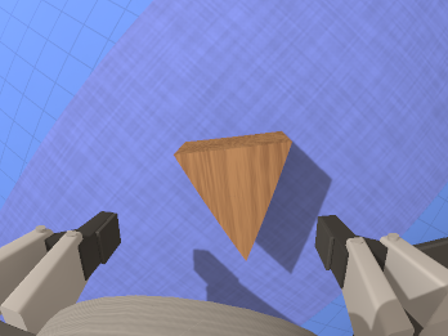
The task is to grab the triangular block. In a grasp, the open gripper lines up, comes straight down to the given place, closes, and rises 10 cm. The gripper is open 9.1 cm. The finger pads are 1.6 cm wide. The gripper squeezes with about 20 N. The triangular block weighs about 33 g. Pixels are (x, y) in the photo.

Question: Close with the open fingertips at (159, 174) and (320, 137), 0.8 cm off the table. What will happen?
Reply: It's held firmly, and lifts cleanly.
